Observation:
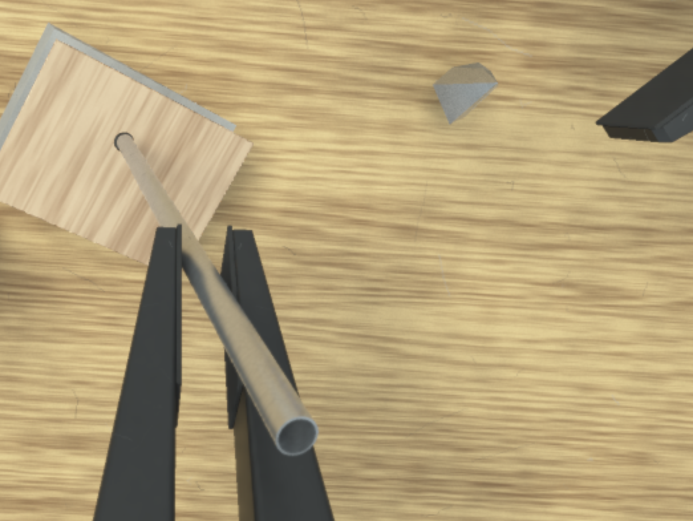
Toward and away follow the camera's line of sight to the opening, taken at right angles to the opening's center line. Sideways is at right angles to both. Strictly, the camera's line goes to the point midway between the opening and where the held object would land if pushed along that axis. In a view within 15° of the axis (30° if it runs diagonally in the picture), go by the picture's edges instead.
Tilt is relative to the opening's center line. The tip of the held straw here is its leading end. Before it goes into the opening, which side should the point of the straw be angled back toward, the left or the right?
It should be angled back toward the right.
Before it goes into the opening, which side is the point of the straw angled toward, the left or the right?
It's angled toward the left.
